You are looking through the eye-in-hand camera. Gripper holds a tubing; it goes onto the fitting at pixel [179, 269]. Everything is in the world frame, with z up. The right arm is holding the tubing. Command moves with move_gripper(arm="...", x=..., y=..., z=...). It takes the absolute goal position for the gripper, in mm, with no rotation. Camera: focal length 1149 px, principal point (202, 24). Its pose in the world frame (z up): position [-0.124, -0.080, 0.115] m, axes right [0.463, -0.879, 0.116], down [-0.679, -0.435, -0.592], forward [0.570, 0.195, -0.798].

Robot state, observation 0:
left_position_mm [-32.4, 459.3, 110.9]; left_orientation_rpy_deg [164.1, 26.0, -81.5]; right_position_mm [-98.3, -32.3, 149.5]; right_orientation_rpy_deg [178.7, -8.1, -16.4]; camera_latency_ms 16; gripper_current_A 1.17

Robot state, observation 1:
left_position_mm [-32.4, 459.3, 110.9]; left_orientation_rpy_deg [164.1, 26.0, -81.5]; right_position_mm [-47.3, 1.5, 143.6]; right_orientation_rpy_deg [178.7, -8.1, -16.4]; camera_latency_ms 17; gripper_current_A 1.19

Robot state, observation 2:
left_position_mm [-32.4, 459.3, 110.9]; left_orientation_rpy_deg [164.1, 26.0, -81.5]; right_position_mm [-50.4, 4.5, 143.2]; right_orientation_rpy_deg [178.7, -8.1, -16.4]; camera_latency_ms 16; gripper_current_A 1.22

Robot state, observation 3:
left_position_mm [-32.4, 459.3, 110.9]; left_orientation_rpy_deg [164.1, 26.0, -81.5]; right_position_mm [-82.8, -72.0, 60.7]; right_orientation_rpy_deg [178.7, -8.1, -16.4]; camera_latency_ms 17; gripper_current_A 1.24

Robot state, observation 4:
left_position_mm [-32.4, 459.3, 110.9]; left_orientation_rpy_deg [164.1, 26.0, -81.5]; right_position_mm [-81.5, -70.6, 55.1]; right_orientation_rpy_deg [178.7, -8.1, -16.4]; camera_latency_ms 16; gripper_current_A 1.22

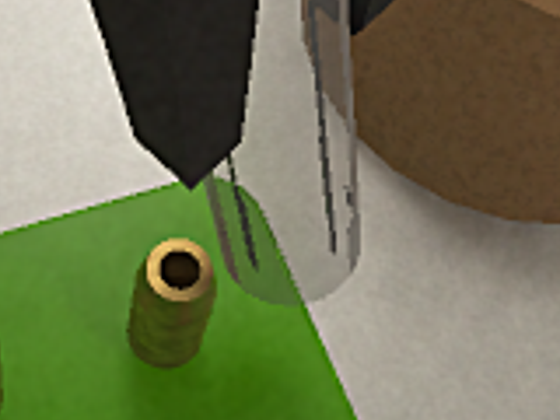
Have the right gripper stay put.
move_gripper(arm="right", x=-81.5, y=-70.6, z=55.1)
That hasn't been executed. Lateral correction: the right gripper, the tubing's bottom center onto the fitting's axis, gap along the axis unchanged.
move_gripper(arm="right", x=-87.5, y=-63.8, z=55.1)
